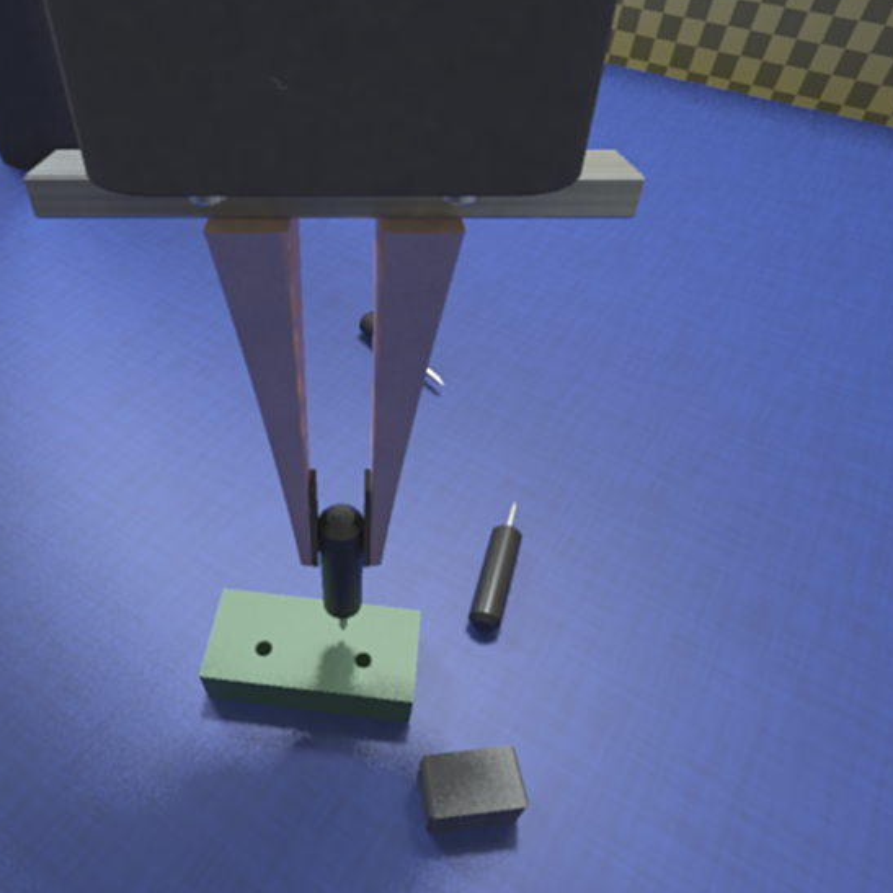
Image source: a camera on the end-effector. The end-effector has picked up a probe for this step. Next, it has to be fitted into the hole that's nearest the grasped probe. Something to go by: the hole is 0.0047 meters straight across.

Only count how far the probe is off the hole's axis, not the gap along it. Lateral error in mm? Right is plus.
-6 mm
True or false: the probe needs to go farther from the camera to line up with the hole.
False
